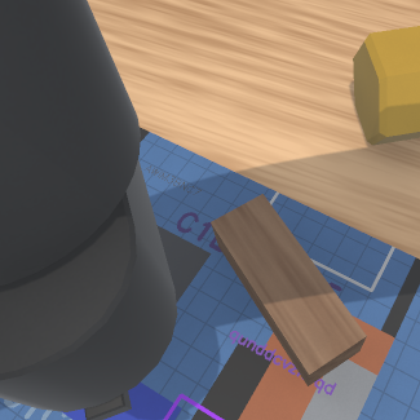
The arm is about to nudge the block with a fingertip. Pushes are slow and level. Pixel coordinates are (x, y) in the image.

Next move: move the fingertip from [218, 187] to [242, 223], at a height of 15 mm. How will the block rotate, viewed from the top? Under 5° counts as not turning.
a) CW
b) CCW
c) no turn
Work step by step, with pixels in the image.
In the image, it goes mostly down.
The center of mass is at [284, 286].
The push's line passes through the center of mass.
Pushing down, through the center of mass, slides it with almost no turn.
Answer: c
